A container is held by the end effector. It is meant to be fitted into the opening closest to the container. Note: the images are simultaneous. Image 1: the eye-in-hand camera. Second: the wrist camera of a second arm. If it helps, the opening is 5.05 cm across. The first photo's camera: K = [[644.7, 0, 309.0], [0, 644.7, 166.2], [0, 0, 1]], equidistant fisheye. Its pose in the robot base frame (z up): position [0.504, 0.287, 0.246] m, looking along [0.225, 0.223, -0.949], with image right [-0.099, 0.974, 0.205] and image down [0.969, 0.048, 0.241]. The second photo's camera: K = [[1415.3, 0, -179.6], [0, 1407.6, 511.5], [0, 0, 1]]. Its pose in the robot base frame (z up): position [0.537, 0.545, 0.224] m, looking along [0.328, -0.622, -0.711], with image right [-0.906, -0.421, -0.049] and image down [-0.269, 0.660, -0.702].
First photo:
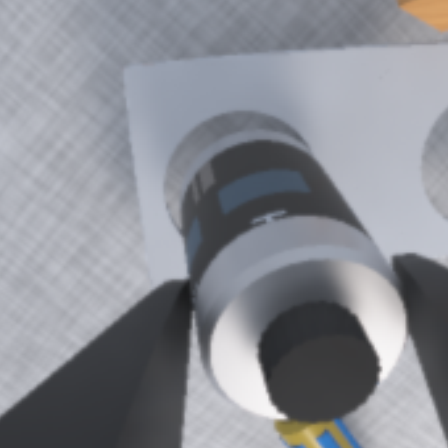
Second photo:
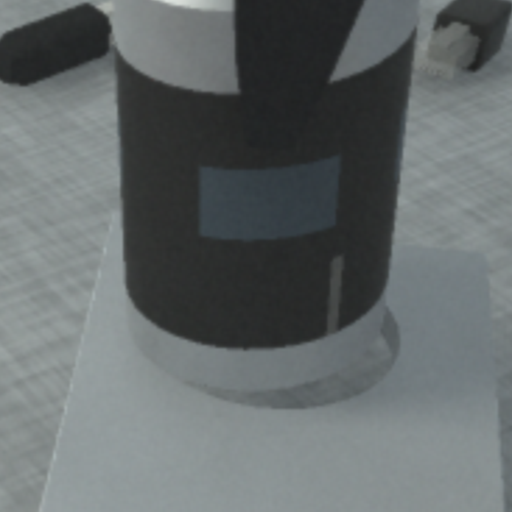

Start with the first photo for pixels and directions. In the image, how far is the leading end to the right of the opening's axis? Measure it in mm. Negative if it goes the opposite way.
2.0
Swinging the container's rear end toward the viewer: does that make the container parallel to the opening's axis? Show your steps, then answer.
If it were straight, the container would be seen about 18° from end-on
It's seen about 26° from end-on
Its rear end leans 26 - 18 = 8° away from the viewer, so its leading end points toward the viewer
Final answer: yes
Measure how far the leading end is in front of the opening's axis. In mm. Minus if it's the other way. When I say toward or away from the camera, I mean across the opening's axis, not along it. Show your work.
The first photo: leading end at [253, 198], opening at [242, 188]
The second photo: leading end at [252, 318], opening at [264, 324]
Let g be the gap along the axis, d the offset away from the first photo's camera, and s the offset to the right in the first photo
s ≈ 2.0 mm
In the first photo it looks 4.1 mm out along the axis: 0.29 g + 0.96 d - 0.02 s = 4.1
In the second photo it looks 0.7 mm out along the axis: 0.8 g - 0.21 d - 0.56 s = 0.7
Solving: g = 3.2 mm, d = 3.4 mm
Final answer: -3.4
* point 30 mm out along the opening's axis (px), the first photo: [254, 218]
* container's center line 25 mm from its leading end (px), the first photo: [267, 234]
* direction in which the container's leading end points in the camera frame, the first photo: [-0.23, -0.37, 0.90]
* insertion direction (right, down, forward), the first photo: [-0.21, -0.24, 0.95]
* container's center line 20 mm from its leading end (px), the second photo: [254, 232]
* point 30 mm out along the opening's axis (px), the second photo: [293, 192]
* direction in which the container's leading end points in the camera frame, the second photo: [0.18, 0.70, 0.69]
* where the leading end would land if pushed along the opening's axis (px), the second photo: [249, 331]
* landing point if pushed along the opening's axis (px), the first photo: [252, 195]
